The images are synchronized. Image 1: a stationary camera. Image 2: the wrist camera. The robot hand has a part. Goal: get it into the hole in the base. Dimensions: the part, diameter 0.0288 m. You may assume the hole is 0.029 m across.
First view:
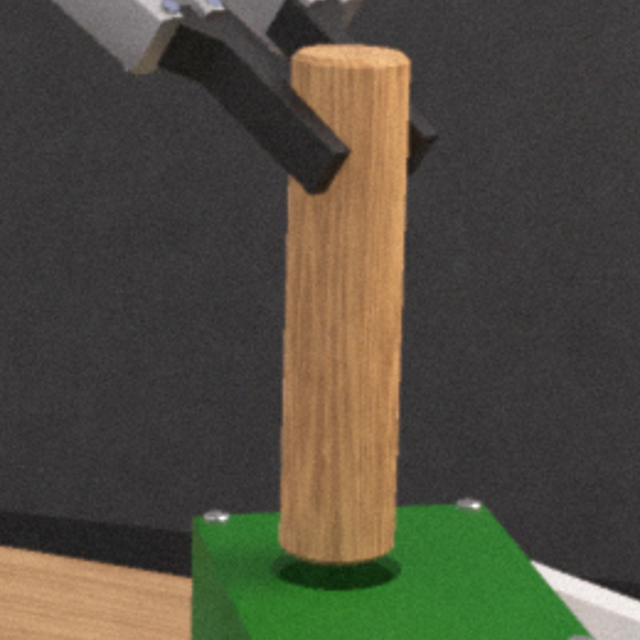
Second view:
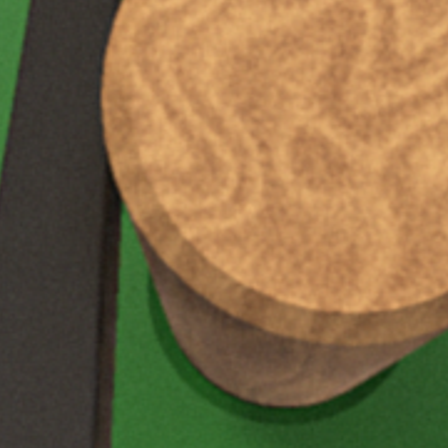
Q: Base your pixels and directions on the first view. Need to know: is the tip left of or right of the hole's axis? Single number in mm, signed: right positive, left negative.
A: 0.0
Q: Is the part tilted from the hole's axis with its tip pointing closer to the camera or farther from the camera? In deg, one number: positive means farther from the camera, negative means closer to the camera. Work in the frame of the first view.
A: +0.2
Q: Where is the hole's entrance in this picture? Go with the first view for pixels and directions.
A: (336, 568)
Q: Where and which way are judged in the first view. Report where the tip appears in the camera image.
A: (336, 548)
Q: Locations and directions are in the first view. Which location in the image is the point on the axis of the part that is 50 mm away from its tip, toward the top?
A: (342, 355)
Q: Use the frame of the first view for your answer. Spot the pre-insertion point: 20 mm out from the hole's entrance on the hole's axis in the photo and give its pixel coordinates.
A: (338, 491)
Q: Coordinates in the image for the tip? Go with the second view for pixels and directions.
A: (285, 283)
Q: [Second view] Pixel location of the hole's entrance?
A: (284, 286)
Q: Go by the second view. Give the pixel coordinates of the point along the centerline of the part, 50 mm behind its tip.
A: (301, 236)
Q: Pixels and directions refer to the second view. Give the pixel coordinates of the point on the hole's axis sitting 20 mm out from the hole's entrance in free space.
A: (289, 272)
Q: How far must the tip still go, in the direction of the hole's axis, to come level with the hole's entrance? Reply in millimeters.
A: 5.1 mm
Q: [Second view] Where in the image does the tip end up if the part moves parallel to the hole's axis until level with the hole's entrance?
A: (284, 286)
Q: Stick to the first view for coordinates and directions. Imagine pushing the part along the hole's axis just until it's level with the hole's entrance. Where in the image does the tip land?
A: (336, 568)
